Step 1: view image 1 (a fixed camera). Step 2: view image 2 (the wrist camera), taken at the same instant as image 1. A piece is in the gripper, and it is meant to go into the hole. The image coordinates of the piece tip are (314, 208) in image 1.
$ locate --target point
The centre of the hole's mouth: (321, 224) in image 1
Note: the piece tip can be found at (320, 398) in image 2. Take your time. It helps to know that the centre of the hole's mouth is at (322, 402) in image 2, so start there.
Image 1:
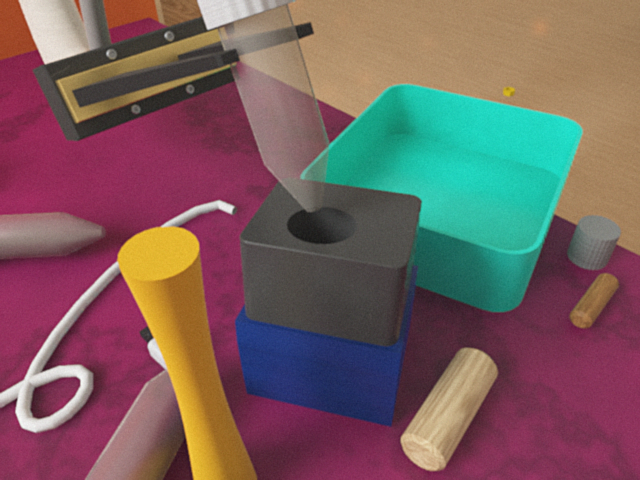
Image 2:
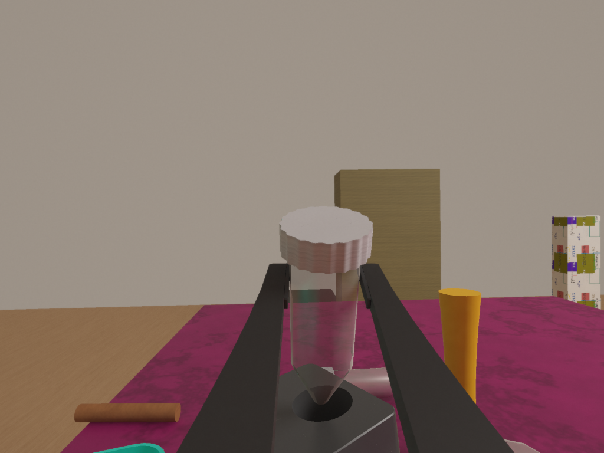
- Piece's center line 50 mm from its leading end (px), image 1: (276, 92)
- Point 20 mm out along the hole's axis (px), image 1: (322, 182)
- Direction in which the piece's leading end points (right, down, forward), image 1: [0.29, 0.88, 0.39]
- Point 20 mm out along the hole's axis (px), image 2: (316, 363)
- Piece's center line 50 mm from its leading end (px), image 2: (323, 311)
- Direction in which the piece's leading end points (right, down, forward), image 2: [0.00, 0.91, 0.41]
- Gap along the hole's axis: 5.2 mm
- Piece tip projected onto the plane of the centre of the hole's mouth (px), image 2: (322, 408)
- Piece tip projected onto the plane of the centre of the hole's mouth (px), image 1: (314, 219)

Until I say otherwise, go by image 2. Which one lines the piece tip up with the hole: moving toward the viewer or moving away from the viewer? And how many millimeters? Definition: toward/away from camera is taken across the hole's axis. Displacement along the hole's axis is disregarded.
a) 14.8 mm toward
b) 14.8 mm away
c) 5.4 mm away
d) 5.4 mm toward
c

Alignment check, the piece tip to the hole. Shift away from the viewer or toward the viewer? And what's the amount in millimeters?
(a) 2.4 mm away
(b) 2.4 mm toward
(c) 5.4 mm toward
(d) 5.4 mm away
d

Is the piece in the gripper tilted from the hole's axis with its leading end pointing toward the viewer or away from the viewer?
Away

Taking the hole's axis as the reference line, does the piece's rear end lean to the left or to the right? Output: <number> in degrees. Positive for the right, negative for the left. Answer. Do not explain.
7

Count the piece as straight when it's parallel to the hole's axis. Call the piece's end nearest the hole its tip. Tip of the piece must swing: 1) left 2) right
2

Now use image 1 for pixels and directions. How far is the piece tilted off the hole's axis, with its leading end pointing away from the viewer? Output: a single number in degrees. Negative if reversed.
-10

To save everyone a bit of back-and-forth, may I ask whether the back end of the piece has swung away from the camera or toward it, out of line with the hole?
Away
